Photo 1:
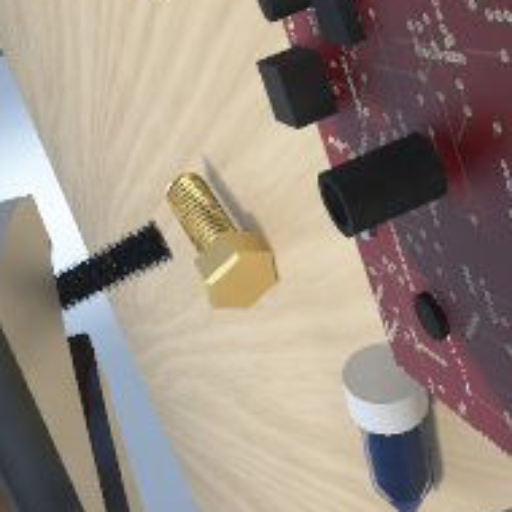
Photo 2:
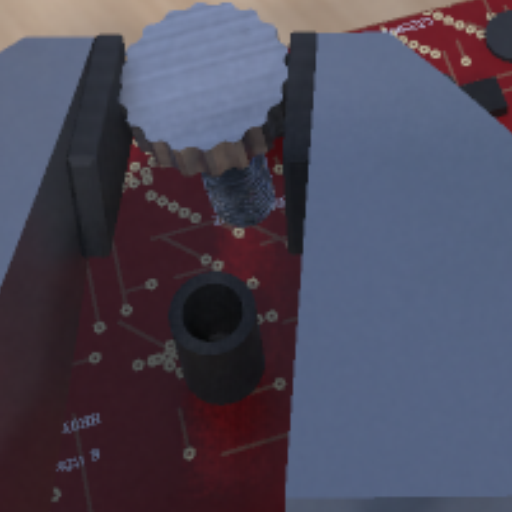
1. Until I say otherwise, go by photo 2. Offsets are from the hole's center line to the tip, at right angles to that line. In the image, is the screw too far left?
No
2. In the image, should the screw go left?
Yes
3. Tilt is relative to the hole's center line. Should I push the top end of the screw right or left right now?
Right
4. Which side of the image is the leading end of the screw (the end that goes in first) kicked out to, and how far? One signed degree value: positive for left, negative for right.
-4°
